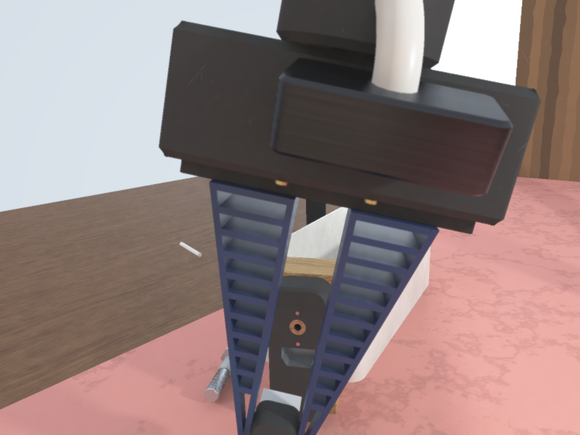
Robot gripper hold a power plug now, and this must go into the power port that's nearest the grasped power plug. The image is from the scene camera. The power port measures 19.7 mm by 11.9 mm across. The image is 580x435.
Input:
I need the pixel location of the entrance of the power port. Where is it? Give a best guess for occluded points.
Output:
(298, 357)

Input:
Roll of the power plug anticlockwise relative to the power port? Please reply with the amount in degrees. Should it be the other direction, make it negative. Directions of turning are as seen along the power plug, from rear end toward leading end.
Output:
-12.1

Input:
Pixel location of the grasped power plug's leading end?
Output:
(280, 402)

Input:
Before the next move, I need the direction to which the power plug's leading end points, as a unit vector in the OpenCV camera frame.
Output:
[0.11, -0.24, 0.96]

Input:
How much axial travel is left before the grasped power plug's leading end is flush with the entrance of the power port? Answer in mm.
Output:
43 mm

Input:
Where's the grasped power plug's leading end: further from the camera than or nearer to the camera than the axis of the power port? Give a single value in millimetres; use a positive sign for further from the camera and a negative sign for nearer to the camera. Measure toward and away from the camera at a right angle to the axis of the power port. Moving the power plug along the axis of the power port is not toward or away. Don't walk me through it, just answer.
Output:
1

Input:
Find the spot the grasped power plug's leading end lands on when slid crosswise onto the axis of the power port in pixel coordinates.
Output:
(280, 400)

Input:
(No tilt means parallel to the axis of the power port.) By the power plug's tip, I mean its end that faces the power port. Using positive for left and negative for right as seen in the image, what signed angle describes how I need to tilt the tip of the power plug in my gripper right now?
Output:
-6.2°

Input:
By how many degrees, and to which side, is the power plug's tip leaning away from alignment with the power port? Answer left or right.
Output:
6.2 degrees, left

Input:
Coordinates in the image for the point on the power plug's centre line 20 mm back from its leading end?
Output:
(275, 427)

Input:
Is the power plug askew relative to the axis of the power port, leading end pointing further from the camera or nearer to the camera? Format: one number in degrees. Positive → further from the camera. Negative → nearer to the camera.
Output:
2.3

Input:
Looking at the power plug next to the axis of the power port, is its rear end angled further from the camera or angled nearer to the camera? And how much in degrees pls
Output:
Nearer, 2.3 degrees
